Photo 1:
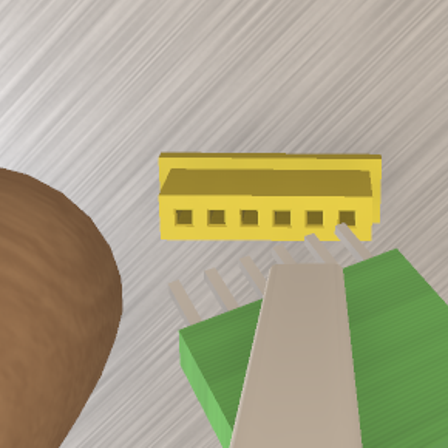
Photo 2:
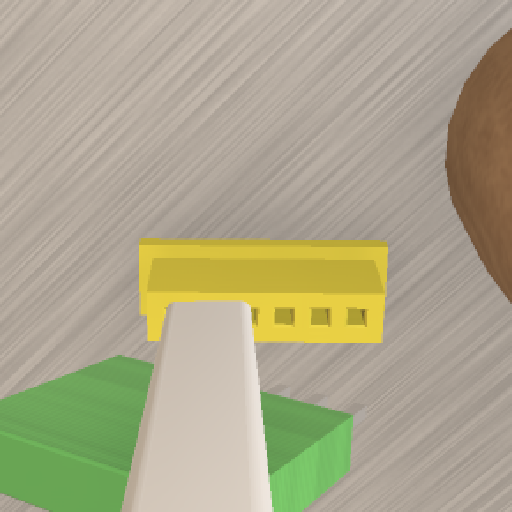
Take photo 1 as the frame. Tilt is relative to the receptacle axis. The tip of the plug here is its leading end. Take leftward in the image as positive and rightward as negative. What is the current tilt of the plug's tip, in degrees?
32°

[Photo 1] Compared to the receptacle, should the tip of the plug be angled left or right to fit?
Right.

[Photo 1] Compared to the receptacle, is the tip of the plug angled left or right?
Left.

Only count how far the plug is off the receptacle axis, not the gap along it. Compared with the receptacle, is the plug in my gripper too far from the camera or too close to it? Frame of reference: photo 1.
It's too close to the camera.

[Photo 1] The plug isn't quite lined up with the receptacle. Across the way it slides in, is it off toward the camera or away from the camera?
toward

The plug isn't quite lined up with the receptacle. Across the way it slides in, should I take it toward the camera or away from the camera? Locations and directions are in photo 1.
away

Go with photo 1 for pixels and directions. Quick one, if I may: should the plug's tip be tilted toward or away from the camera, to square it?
Away

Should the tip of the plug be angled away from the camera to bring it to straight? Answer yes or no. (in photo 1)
yes

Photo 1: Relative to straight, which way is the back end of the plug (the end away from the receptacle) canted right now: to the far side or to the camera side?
Far side
